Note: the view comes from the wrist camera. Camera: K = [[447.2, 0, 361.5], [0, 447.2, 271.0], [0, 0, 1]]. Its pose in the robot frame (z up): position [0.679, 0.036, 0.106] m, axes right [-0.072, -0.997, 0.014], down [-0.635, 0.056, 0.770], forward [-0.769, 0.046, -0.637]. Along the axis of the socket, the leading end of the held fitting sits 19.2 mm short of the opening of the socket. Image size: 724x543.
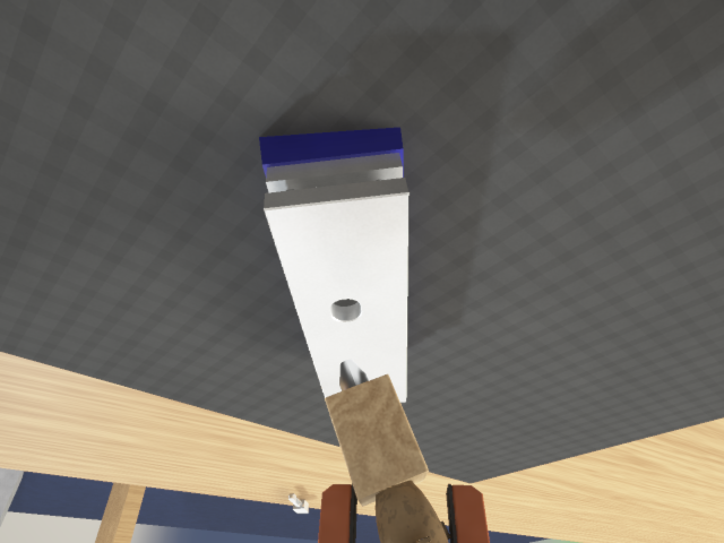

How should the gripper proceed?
Tilt the held fitting's tail end 15.4° left and 7.5° toward the camera, pivoting on its leading end. Shift the held fitting 1.0 mm right and 2.3 mm away from the camera. Then guide it straight in.
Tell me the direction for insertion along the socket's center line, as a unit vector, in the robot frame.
[0.00, 0.07, -1.00]
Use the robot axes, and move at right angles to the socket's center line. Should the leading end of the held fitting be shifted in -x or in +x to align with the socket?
-x
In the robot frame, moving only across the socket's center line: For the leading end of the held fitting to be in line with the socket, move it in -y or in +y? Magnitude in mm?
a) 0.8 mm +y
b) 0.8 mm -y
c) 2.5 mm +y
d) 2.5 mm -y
b
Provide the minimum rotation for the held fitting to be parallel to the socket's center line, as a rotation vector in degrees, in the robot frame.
[-15, 8, 1]
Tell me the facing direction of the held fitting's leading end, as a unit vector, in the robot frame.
[0.14, 0.33, -0.94]
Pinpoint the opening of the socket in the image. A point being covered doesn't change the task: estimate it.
[346, 310]
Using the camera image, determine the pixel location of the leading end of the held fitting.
[346, 363]
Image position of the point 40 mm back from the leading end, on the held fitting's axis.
[403, 517]
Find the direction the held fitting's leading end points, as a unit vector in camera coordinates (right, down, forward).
[-0.35, -0.79, 0.50]
